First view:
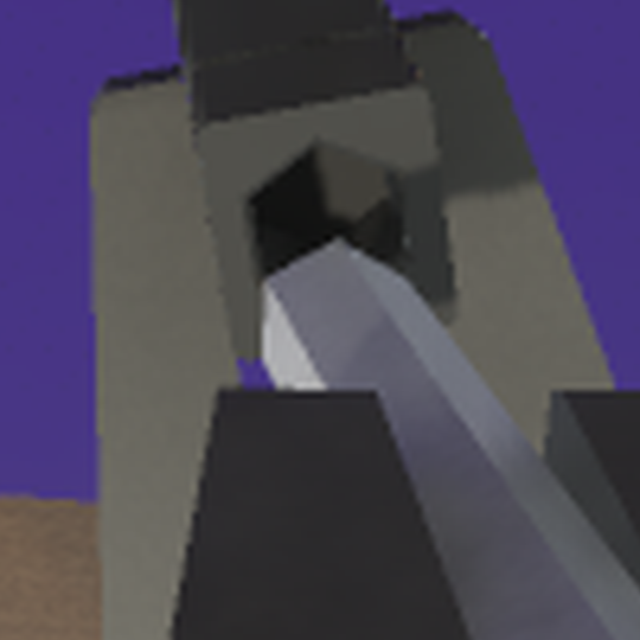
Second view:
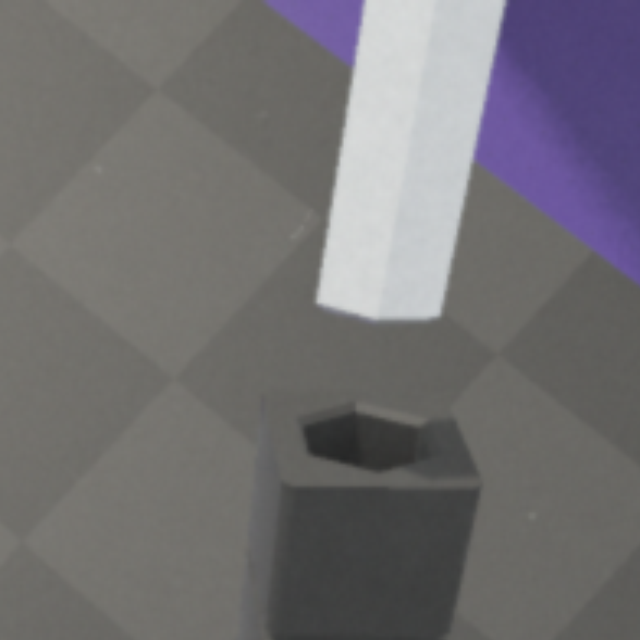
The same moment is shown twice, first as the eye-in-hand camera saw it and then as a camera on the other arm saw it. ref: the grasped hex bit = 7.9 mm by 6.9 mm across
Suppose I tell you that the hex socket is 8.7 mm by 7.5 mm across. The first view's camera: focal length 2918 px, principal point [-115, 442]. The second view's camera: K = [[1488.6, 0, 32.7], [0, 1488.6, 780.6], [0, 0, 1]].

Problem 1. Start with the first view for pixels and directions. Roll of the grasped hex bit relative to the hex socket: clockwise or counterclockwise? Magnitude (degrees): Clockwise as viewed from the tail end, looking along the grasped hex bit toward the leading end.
clockwise, 12 degrees

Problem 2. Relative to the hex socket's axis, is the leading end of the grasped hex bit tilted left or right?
left

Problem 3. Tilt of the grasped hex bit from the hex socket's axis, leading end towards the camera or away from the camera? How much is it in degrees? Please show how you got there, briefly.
Leading end at [333, 316]
30 mm back along its center line: [439, 491]
If it were straight, that would be at [405, 581]
The difference has a component of 74.9 px towards the camera
At about 22.88 px/mm, that's 74.9 / 22.88 = 3.3 mm
Its tail end leans asin(3.3 / 30) = 6° that way, so its leading end points away from the camera
Final answer: away, 6 degrees

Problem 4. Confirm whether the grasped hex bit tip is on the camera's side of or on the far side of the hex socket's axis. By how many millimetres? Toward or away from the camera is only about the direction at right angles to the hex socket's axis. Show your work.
The first view: leading end at [333, 316], hex socket at [329, 226]
The second view: leading end at [377, 309], hex socket at [366, 435]
Let g be the gap along the axis, d the offset away from the first view's camera, and s the offset to the right in the first view
s ≈ -1.0 mm
In the first view it looks 4.3 mm out along the axis: 0.34 g + 0.94 d + 0.01 s = 4.3
In the second view it looks 7.1 mm out along the axis: 0.9 g - 0.41 d + 0.14 s = 7.1
Solving: g = 8.7 mm, d = 1.4 mm
Final answer: far side, 1.4 mm
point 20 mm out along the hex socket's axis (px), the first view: [371, 369]
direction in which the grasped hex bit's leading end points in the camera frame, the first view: [0.01, -0.27, 0.96]
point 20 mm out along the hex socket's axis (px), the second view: [418, 94]
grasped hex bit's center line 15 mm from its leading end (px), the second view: [430, 20]
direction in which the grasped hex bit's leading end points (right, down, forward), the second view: [-0.06, 0.84, 0.54]
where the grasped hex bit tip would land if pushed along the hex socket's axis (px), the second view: [356, 447]
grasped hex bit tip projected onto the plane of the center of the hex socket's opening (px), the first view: [316, 257]

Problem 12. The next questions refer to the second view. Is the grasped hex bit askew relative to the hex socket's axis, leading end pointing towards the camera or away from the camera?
towards

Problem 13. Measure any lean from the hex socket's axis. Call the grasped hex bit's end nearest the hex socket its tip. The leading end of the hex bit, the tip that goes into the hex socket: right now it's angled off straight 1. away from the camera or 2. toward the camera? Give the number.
2
